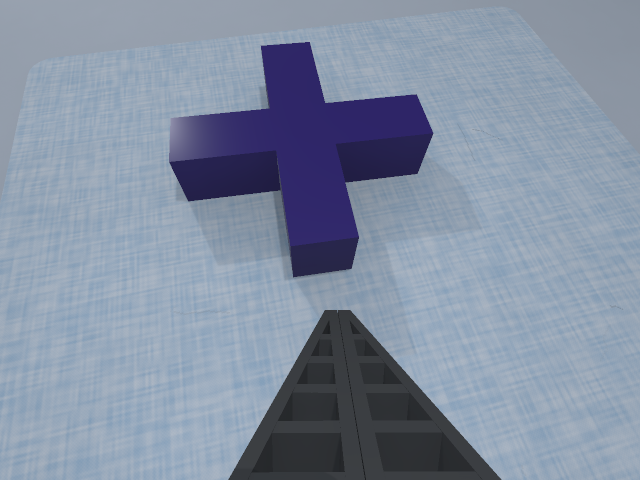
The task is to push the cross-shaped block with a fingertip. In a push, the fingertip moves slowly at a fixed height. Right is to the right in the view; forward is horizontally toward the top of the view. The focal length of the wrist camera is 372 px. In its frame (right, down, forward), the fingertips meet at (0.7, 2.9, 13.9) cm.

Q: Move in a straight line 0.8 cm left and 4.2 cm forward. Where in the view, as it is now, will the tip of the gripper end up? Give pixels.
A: (317, 220)

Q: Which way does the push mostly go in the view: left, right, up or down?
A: up

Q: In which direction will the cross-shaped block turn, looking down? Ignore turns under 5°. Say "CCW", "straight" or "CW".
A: straight

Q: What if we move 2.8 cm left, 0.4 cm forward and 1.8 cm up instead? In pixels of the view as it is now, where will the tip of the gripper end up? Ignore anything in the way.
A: (255, 287)
